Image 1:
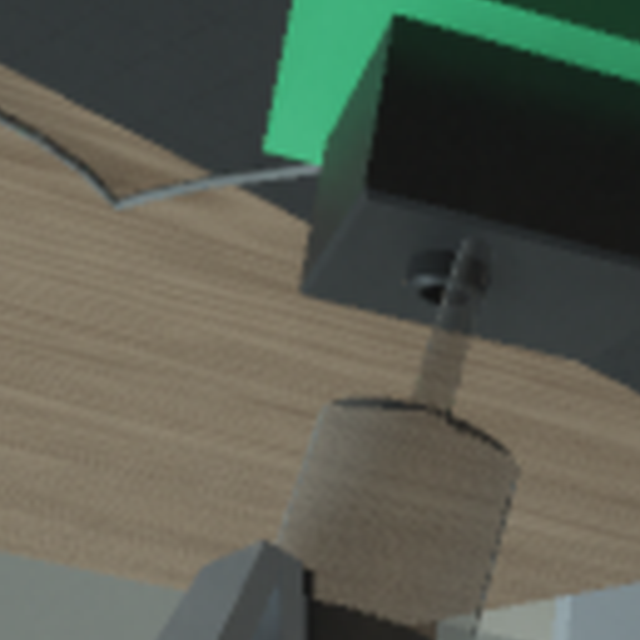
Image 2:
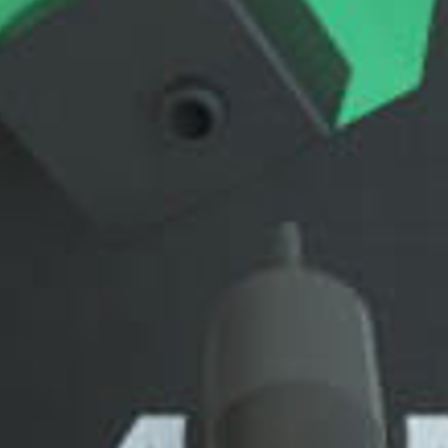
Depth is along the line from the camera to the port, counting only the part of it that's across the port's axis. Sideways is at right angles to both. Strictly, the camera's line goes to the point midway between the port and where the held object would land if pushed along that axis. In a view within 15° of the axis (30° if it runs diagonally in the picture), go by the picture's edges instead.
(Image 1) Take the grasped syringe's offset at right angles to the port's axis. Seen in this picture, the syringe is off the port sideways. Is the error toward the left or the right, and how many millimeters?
Toward the right, 3 mm
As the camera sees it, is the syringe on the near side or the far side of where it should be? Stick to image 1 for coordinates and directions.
the near side
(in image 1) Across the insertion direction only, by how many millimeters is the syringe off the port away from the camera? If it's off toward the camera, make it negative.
-19 mm
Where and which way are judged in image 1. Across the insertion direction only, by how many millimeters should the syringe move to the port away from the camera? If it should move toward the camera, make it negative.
+19 mm
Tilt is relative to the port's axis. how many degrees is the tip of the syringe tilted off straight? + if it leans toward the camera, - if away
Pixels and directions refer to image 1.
-8°
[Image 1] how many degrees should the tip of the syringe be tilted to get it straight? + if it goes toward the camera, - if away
+8°
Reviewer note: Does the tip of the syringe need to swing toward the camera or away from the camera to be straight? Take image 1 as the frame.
The tip needs to swing 8° toward the camera.
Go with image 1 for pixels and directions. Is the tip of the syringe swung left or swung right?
It's swung right.
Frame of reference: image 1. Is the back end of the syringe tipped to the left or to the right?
left
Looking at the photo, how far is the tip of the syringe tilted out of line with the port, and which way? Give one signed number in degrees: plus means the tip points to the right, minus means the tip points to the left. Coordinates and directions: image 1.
8°
